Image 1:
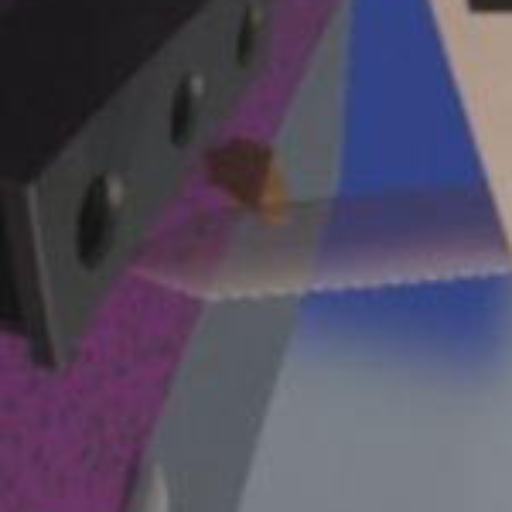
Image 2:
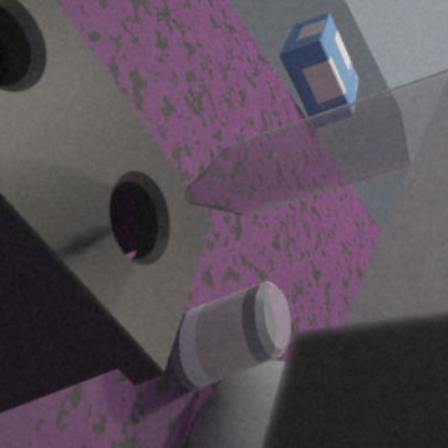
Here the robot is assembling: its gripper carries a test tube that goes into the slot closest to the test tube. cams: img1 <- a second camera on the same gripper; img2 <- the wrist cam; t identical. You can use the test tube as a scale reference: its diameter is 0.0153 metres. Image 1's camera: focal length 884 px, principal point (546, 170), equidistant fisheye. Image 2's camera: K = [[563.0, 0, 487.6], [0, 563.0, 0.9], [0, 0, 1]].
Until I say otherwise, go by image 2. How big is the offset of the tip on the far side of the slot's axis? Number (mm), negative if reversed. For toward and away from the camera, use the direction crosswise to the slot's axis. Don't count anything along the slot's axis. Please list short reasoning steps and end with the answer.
Image 2: tip at (191, 195), slot at (141, 216)
Image 1: tip at (131, 261), slot at (99, 218)
Let g be the gap along the axis, d the offset away from image 2's camera, and s the offset downward in image 2
s ≈ -0.7 mm
In image 2 it looks 9.6 mm out along the axis: 0.85 g + 0.52 d = 9.6
In image 1 it looks 6.0 mm across the axis (down is positive): 1.0 d + 0.08 s = 6.0
Solving: g = 7.6 mm, d = 6.1 mm
Answer: 6.1
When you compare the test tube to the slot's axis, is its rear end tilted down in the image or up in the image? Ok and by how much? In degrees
down, 2 degrees
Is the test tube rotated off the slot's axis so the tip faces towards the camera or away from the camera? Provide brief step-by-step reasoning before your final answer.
If it were straight, the test tube would be seen about 62° from end-on
It's seen about 46° from end-on
Its rear end leans 62 - 46 = 16° towards the camera, so its tip points away from the camera
Answer: away
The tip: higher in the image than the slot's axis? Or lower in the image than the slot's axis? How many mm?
higher, 0.7 mm
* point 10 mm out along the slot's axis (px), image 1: (149, 230)
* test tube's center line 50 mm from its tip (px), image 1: (405, 236)
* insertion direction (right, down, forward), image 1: [-0.98, -0.19, -0.08]
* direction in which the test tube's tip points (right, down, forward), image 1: [-0.99, 0.10, -0.07]
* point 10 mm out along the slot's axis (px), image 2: (189, 199)
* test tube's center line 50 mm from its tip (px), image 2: (394, 128)
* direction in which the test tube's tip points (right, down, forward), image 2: [-0.91, 0.34, 0.23]
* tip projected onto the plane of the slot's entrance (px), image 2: (158, 207)
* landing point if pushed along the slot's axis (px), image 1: (95, 252)
